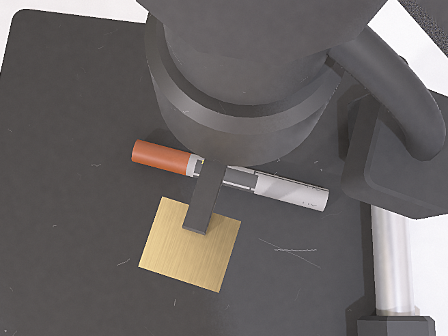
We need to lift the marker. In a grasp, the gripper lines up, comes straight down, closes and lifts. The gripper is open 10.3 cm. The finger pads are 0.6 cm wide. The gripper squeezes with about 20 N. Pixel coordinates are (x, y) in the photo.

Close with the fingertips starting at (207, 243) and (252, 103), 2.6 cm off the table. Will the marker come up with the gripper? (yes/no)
no
